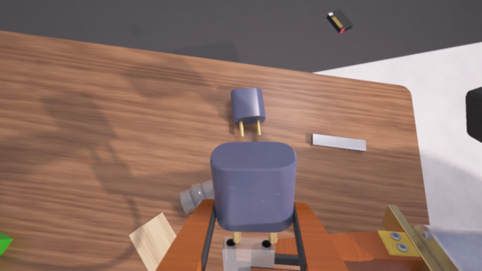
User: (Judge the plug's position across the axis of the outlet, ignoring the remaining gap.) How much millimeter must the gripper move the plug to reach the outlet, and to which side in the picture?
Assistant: 3.3 mm to the left
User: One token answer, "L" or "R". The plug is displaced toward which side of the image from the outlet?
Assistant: R
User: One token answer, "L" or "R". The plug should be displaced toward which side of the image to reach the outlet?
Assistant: L
